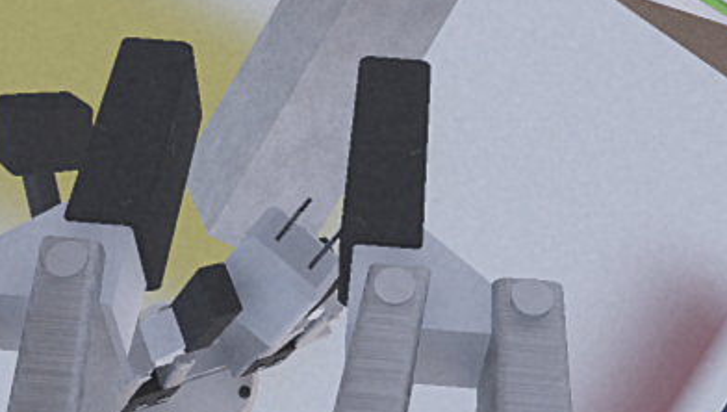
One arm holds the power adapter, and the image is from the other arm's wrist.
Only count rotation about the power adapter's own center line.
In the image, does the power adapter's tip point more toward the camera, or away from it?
Toward
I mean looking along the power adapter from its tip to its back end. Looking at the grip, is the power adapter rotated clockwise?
No
